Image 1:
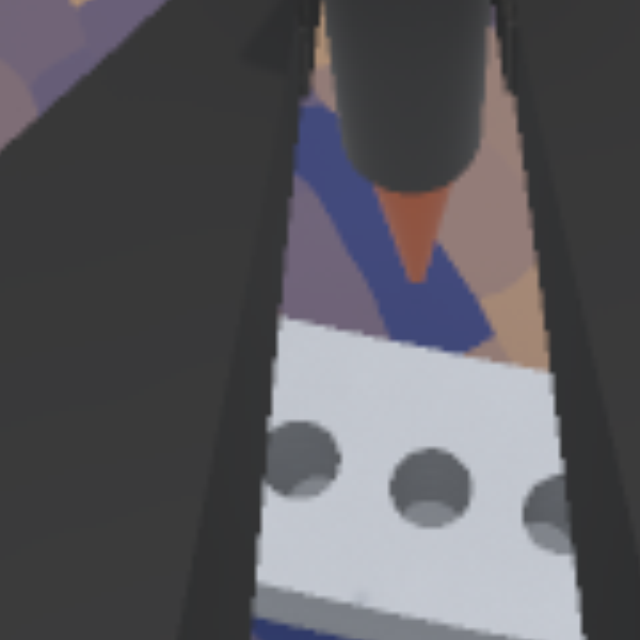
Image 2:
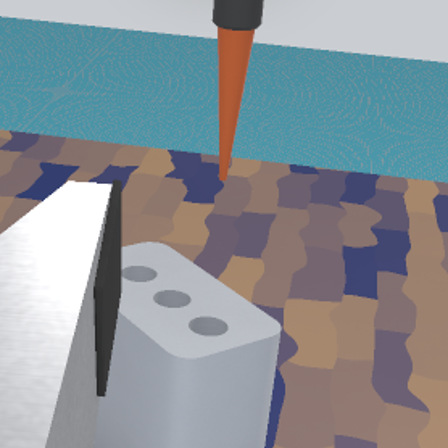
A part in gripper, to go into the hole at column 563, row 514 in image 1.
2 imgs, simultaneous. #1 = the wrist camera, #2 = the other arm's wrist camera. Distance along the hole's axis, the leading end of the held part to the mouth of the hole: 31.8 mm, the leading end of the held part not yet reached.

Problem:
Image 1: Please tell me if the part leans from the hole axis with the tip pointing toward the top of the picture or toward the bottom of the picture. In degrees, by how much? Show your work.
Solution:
Tip at (416, 275)
50 mm back along its center line: (410, 104)
If it were straight, that would be at (415, 104)
The difference has a component of 0.4 px toward the bottom of the picture
At about 10.02 px/mm, that's 0.4 / 10.02 = 0.0 mm
Its upper end leans asin(0.0 / 50) = 0° that way
Answer: 0 deg
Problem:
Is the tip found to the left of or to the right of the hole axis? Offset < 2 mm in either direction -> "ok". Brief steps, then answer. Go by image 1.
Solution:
Tip at (416, 275), hole at (563, 514)
Gap along the axis ≈ 31.8 mm
Pushed straight in, it lands at (416, 345)
Its miss has a component of 144.4 px to the left
Scale that way ≈ 7.25 px/mm
Offset = 144.4 / 7.25 = 19.9 mm
Answer: left
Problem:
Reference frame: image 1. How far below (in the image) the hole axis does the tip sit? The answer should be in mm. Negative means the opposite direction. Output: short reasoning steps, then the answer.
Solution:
Tip at (416, 275), hole at (563, 514)
Gap along the axis ≈ 31.8 mm
Pushed straight in, it lands at (416, 345)
Its miss has a component of 170.7 px toward the top of the picture
Scale that way ≈ 6.99 px/mm
Offset = 170.7 / 6.99 = 24.4 mm
Answer: -24.4
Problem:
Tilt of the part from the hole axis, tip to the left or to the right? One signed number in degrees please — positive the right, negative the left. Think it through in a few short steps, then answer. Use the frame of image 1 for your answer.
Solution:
Tip at (416, 275)
50 mm back along its center line: (410, 104)
If it were straight, that would be at (415, 104)
The difference has a component of 5.1 px to the left
At about 11.03 px/mm, that's 5.1 / 11.03 = 0.5 mm
Its upper end leans asin(0.5 / 50) = 1° that way, so its tip points to the right
Answer: +1
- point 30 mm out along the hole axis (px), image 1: (586, 474)
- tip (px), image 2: (222, 179)
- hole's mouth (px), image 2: (208, 326)
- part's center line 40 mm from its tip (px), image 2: (235, 39)
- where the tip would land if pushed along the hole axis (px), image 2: (213, 276)
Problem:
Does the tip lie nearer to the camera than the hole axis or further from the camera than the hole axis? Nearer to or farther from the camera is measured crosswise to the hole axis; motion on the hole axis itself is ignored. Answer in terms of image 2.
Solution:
further
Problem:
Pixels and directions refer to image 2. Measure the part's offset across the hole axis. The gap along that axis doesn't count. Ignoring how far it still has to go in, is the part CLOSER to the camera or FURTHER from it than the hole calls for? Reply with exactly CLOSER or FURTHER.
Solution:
FURTHER
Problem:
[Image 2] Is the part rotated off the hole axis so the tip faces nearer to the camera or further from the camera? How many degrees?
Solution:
0 deg
